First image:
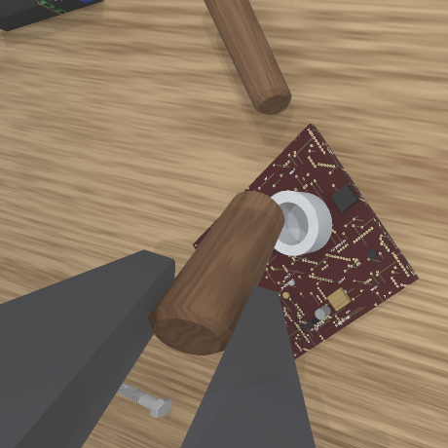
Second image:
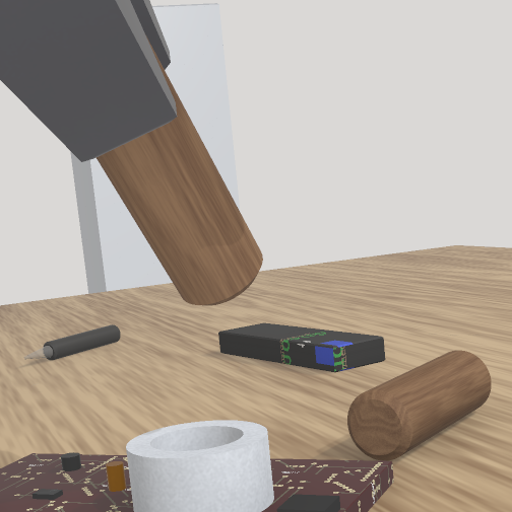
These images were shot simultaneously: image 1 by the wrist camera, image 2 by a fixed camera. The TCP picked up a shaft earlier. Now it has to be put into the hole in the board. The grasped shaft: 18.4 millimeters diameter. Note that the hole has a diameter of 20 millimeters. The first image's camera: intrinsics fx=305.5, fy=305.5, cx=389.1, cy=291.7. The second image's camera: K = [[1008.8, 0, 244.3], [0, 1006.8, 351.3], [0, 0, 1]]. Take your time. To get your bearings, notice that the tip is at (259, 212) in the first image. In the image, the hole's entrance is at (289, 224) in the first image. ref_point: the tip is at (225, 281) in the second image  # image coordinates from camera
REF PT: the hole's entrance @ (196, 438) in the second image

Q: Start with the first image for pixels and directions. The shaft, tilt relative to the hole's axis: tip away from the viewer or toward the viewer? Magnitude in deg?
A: Away, 14.2°
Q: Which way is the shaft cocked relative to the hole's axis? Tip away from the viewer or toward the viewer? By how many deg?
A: Away, 14.2°
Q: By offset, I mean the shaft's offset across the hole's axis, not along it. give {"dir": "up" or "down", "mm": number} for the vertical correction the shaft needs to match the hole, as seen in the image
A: {"dir": "down", "mm": 5.1}
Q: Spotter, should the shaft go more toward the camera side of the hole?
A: No
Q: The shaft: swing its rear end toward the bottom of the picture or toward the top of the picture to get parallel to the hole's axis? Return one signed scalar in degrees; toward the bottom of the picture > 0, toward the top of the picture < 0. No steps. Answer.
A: -31.4
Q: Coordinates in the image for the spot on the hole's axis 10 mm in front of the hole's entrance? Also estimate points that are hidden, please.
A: (276, 224)
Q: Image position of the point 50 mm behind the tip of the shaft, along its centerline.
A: (198, 320)
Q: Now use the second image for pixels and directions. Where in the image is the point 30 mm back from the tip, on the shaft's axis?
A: (156, 160)
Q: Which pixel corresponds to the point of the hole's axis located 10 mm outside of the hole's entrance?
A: (191, 392)
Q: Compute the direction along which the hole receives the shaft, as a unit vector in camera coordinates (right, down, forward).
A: [0.10, 0.98, 0.17]
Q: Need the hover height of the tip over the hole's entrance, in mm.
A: 33.2 mm
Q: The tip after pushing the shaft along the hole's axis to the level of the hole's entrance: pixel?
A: (241, 440)
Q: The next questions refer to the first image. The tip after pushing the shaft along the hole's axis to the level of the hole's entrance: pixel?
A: (307, 212)
